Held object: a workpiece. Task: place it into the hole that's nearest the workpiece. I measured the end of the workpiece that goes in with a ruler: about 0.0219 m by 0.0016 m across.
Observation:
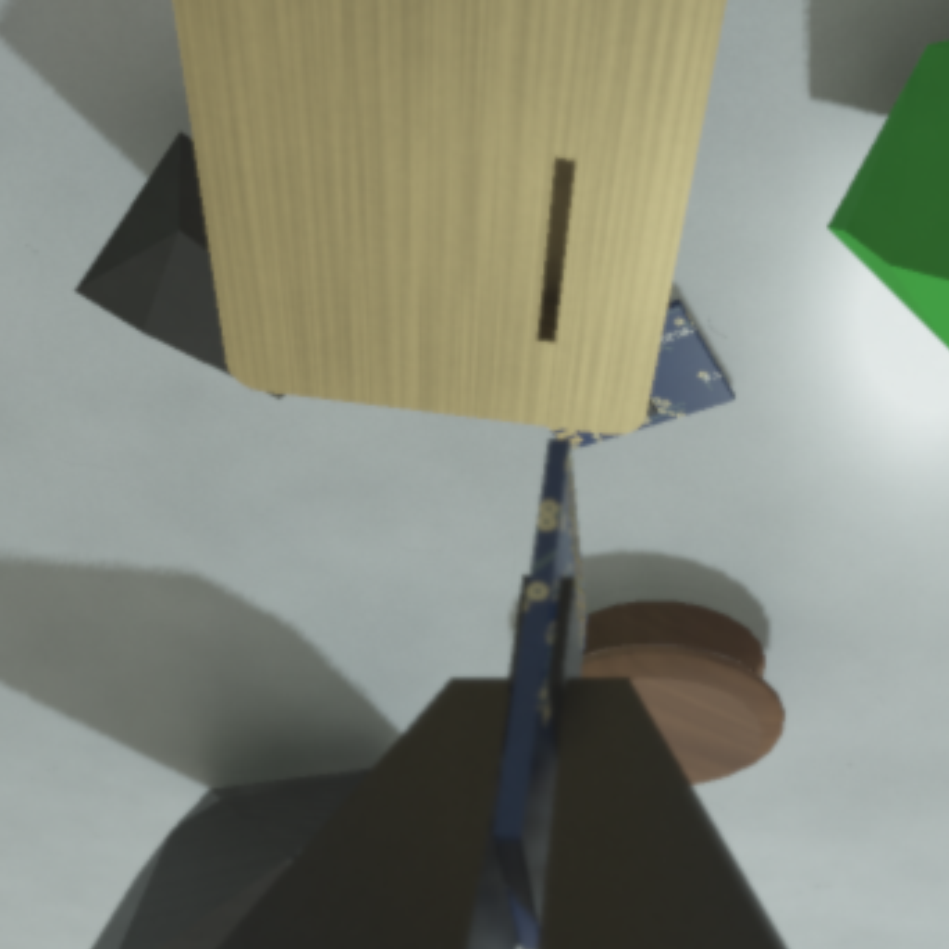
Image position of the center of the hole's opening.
(555, 256)
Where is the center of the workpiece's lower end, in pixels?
(569, 534)
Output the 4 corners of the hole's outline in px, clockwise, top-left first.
(554, 157), (576, 160), (555, 342), (536, 340)
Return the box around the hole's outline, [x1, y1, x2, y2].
[536, 157, 576, 342]
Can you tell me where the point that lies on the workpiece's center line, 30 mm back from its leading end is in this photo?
(526, 895)
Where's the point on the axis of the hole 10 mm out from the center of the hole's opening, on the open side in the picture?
(547, 327)
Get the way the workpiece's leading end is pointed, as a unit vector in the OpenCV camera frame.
[0.05, -0.82, 0.58]
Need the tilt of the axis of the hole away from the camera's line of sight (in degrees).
40°
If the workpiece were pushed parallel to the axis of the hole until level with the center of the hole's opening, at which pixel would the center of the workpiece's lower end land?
(596, 215)
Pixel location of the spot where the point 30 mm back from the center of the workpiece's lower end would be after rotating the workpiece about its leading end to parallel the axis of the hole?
(537, 894)
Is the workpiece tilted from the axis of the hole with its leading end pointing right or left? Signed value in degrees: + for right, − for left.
+1
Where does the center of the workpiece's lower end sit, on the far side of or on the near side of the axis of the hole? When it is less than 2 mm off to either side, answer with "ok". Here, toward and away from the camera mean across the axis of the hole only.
Near side
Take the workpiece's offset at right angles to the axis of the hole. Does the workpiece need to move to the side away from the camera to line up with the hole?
Yes
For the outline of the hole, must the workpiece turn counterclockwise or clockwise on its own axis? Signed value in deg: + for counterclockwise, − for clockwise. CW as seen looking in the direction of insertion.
-9
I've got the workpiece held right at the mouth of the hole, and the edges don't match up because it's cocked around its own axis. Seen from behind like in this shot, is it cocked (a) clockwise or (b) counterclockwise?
b
